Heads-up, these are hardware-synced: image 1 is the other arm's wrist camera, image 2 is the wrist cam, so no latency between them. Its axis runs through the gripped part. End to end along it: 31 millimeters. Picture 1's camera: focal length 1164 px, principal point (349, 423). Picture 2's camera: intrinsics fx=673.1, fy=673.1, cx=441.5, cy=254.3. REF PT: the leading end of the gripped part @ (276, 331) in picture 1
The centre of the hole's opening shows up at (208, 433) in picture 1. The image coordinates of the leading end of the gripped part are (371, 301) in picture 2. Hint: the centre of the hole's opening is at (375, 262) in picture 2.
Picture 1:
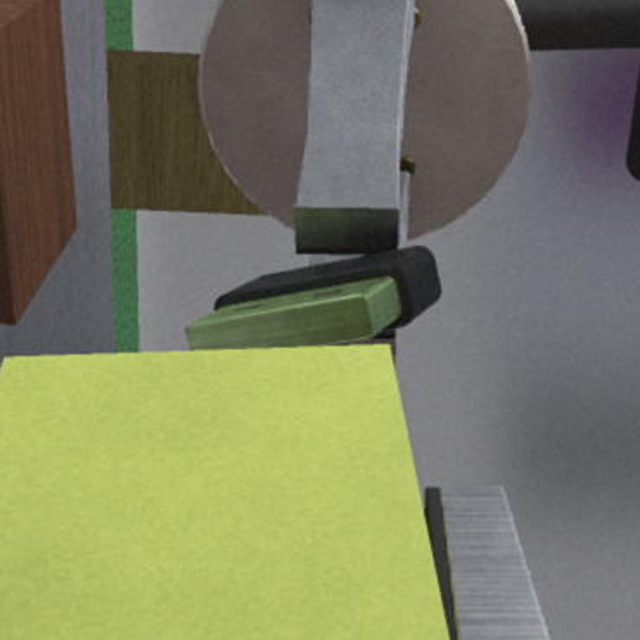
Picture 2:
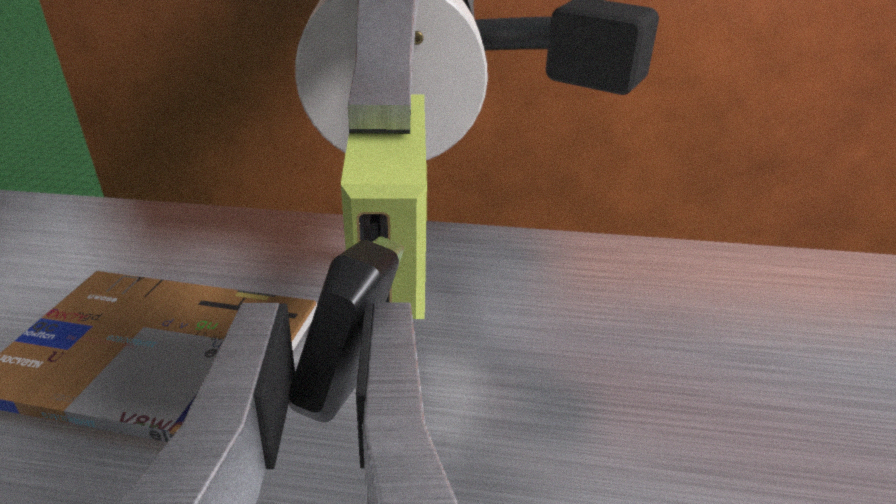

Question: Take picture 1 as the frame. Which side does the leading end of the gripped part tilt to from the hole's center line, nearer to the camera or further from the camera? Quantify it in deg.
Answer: Nearer, 11°
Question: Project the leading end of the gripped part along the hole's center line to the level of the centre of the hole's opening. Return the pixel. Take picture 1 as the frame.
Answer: (279, 426)
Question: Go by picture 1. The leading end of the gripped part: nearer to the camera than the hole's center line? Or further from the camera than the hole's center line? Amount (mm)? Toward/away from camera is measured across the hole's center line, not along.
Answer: Nearer, 1.0 mm
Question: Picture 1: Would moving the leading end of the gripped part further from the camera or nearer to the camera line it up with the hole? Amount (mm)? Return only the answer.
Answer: Further, 1.0 mm
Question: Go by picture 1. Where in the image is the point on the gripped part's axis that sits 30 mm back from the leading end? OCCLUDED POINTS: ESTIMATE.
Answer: (355, 283)
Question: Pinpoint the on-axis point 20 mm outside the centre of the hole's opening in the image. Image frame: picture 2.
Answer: (371, 318)
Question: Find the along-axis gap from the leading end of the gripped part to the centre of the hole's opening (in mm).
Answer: 23.7 mm
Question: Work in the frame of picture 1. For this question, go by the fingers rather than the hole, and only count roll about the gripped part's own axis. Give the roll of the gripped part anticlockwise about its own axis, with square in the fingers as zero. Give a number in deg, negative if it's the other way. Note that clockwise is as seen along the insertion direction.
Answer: -19
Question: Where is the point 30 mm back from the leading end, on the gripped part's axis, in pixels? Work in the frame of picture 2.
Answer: (323, 350)
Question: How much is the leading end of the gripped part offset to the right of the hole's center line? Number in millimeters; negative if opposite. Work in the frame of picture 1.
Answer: 8.4
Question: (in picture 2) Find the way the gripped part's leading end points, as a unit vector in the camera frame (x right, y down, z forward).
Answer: [0.16, -0.21, 0.96]
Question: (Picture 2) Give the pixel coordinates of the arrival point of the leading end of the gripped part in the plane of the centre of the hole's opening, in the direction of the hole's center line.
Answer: (376, 234)
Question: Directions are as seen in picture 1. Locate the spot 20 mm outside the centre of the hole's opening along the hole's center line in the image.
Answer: (213, 350)
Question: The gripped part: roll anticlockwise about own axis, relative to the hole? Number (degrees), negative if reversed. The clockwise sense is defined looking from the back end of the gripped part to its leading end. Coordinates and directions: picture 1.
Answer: -16
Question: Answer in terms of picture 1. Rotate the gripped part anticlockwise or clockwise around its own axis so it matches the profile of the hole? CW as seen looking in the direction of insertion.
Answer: Anticlockwise
